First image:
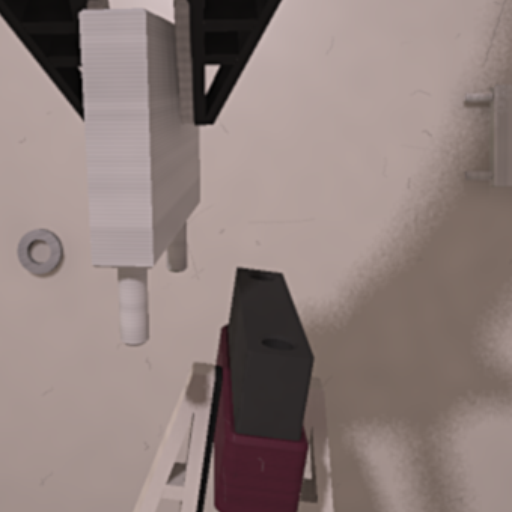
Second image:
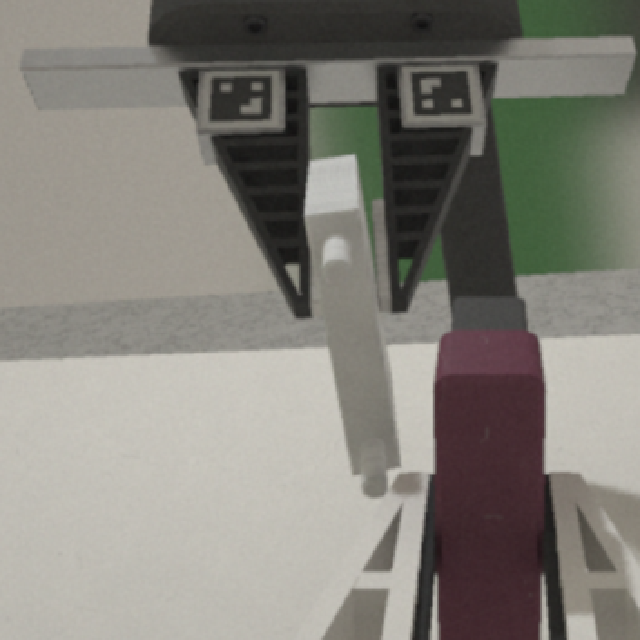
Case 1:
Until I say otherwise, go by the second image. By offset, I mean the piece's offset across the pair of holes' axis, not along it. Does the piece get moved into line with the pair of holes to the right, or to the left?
right

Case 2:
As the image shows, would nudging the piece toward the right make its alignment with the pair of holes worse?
No

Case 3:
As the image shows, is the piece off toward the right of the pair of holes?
No

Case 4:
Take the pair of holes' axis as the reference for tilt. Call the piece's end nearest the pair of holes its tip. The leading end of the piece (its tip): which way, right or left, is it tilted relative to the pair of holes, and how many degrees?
Right, 8°

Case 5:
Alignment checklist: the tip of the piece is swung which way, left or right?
right

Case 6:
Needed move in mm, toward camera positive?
-6.0 mm

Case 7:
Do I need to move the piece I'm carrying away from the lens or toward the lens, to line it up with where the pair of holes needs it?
I need to move it away from the lens.

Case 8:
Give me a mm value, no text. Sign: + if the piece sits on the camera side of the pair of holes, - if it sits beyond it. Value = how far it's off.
6.0
